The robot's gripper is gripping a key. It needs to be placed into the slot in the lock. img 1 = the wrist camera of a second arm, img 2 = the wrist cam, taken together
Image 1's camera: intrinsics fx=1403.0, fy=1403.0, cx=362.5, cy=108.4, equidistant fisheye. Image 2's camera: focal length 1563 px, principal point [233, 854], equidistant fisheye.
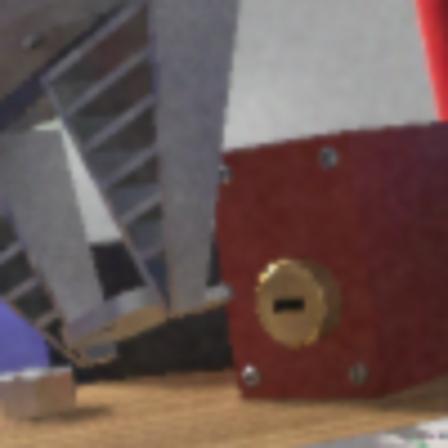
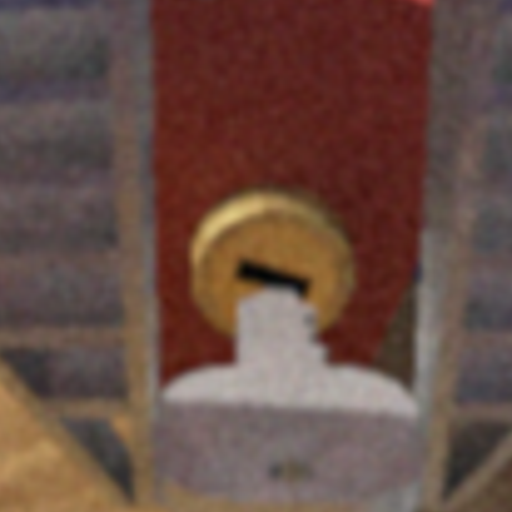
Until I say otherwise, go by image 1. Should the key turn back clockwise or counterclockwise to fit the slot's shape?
clockwise

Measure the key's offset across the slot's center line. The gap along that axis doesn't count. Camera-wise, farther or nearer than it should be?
Farther

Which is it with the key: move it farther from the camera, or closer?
Move it closer to the camera, 0.9 mm.

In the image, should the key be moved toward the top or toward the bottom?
Bottom

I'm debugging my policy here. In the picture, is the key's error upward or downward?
Upward

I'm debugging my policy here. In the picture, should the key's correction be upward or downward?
Downward
